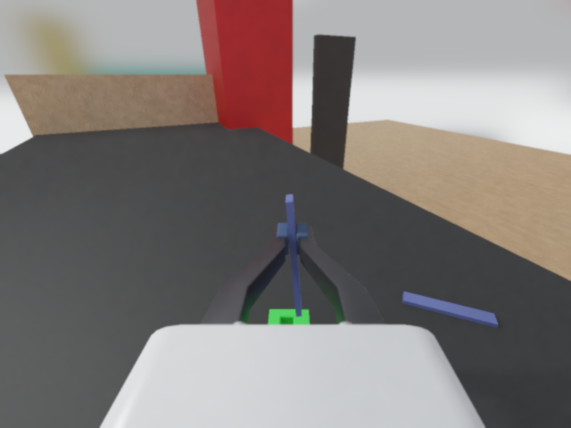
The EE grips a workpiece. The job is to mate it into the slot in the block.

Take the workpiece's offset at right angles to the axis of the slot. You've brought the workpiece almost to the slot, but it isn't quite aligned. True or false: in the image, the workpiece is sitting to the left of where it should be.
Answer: False
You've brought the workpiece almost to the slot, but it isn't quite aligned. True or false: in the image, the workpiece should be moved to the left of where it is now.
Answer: True
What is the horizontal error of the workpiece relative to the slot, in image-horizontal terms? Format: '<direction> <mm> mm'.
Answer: right 8.8 mm
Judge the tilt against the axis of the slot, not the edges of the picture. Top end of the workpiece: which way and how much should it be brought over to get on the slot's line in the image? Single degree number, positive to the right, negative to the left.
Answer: 4°
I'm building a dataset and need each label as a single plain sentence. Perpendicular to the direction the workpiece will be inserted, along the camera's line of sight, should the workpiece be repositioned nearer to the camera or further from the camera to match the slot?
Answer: It should be repositioned nearer to the camera.
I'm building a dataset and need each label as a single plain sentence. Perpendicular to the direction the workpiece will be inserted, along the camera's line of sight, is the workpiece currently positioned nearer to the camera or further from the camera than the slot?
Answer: It is positioned further from the camera.
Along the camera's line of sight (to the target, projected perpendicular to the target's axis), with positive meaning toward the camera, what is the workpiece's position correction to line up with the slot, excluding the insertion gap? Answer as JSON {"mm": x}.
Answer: {"mm": 3.8}
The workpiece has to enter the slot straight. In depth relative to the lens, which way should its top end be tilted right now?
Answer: Toward the lens
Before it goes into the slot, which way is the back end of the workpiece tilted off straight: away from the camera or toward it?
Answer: The back end is tilted 7° away from the camera.
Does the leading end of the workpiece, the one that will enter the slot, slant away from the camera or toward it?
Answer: toward
